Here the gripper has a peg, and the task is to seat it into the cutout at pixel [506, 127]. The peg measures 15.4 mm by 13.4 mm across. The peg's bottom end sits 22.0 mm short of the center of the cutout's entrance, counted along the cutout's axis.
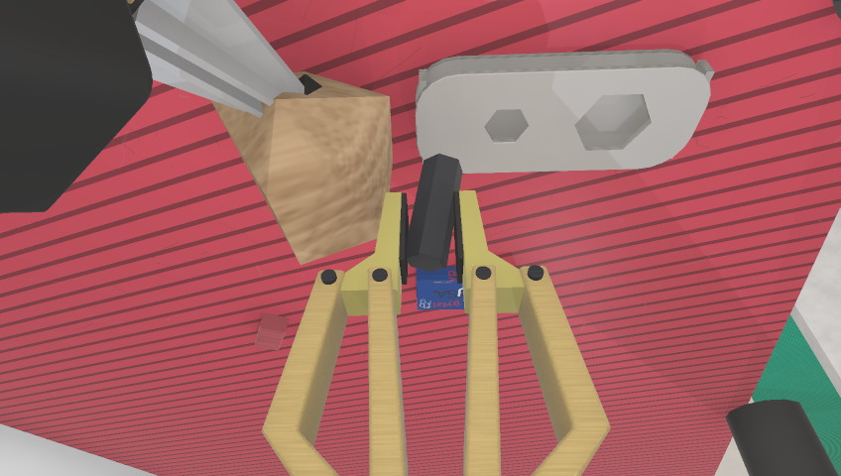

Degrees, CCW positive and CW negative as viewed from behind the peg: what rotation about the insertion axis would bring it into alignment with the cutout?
18°
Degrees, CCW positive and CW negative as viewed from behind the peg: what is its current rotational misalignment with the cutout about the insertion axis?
-18°
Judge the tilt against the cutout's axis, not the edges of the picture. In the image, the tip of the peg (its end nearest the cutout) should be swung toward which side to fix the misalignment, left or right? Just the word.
left
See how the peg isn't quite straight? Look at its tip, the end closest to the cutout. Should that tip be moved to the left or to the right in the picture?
Left
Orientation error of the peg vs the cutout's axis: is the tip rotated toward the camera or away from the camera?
toward
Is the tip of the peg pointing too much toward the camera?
Yes
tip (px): [443, 164]
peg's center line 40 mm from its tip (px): [425, 262]
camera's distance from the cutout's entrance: 19.4 cm
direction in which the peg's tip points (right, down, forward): [0.18, -0.89, 0.42]
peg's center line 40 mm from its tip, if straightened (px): [447, 247]
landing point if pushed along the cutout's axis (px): [441, 129]
